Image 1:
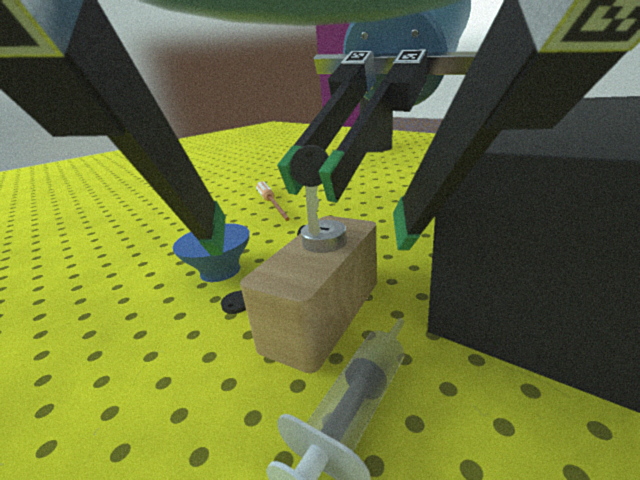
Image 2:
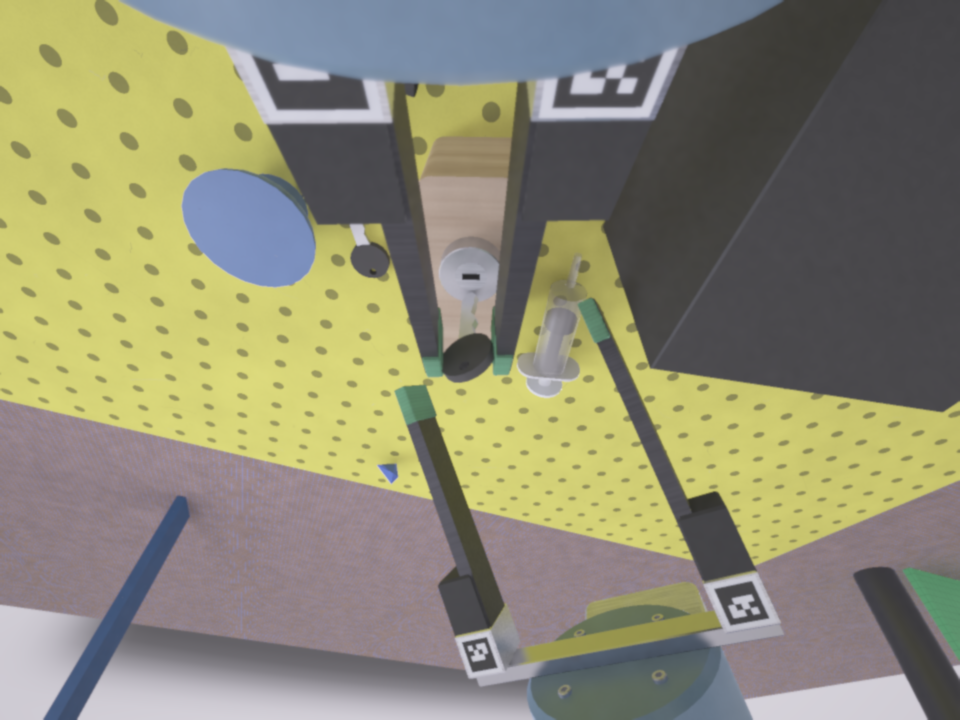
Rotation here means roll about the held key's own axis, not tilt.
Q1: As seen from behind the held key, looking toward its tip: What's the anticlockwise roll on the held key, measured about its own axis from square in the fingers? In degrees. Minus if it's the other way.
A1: +26.6

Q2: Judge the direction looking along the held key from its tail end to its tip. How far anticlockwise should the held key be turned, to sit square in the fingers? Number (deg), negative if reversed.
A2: -26.6

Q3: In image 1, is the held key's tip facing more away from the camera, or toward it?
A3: away

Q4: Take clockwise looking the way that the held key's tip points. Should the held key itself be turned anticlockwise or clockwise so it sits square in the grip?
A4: clockwise
